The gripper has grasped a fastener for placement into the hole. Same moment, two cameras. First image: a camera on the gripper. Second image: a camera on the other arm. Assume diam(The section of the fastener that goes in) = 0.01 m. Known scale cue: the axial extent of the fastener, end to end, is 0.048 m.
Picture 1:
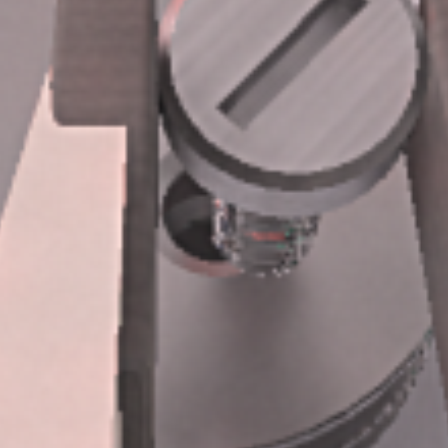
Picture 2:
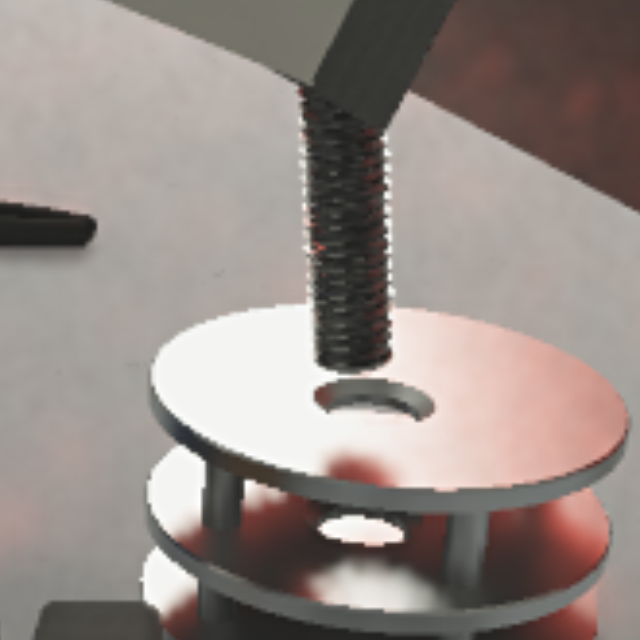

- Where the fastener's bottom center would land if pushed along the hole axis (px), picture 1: (259, 255)
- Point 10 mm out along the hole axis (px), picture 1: (218, 165)
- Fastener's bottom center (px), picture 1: (262, 227)

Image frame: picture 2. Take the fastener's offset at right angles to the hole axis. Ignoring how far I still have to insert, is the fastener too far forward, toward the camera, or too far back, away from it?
It's too far forward.

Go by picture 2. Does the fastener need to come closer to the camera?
No.
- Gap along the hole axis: 7.5 mm
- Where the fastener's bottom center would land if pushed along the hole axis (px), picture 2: (347, 417)

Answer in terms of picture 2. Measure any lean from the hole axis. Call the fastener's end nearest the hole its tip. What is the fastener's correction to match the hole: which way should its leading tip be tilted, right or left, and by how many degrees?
Left, 7 degrees
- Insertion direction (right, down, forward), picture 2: [-0.11, 0.86, 0.51]
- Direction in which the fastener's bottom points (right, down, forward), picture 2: [0.00, 0.83, 0.56]
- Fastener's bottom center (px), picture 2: (352, 358)
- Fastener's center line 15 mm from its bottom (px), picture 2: (348, 234)
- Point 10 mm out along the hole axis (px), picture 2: (381, 322)

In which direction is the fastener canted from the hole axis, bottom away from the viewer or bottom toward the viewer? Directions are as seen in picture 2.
Away

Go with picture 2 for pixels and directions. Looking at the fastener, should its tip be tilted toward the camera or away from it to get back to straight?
toward
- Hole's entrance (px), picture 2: (374, 400)
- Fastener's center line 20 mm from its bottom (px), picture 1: (273, 169)
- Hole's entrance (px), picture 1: (216, 205)
